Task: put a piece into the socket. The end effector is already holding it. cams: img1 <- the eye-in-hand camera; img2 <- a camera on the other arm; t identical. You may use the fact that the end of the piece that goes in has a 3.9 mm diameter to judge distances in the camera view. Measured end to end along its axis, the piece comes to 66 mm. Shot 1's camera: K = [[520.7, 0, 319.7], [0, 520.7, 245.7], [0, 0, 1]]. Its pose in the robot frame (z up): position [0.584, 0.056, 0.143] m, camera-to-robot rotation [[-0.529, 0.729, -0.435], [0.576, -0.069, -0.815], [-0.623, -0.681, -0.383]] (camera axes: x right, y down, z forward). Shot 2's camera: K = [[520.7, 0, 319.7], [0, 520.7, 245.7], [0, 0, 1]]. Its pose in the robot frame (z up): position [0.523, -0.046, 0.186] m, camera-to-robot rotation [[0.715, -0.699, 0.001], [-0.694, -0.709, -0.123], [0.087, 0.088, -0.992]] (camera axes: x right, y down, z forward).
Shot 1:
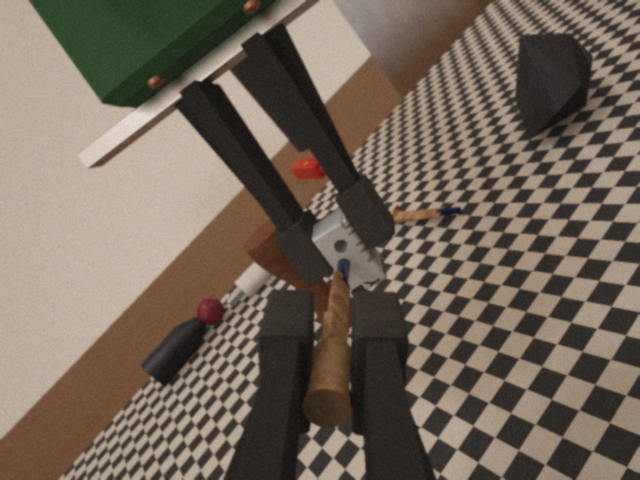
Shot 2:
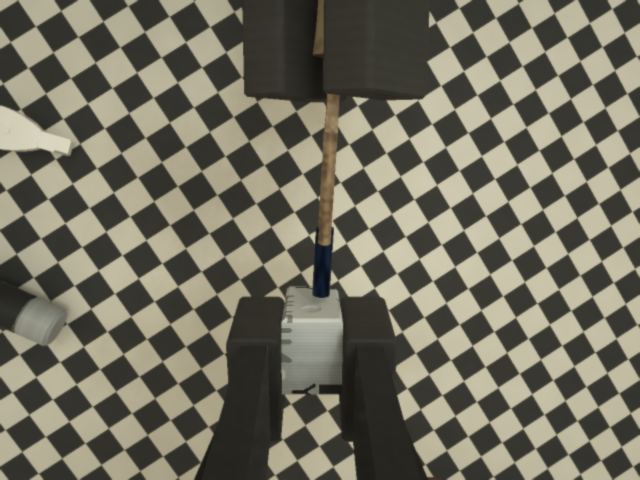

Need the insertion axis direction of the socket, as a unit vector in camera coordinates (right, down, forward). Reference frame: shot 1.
[0.03, -0.37, 0.93]

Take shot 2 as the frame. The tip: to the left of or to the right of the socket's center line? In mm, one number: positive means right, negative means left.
2.0

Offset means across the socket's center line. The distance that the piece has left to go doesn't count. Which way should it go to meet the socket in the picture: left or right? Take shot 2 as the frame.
Left

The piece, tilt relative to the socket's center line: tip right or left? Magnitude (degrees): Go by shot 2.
3° left

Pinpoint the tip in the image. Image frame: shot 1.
(344, 263)

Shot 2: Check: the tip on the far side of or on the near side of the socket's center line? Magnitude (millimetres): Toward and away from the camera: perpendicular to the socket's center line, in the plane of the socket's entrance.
4.6 mm to the far side

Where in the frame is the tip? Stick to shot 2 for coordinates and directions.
(320, 295)

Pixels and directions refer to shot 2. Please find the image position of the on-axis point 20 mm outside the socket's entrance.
(311, 213)

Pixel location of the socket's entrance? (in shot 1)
(341, 246)

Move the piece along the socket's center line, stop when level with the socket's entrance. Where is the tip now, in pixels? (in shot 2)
(320, 301)

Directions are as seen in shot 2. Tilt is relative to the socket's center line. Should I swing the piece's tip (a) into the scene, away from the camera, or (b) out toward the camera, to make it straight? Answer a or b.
b

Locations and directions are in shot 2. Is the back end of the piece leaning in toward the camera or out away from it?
toward

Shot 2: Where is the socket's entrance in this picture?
(311, 308)

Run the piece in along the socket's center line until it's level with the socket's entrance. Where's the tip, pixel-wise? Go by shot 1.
(344, 261)
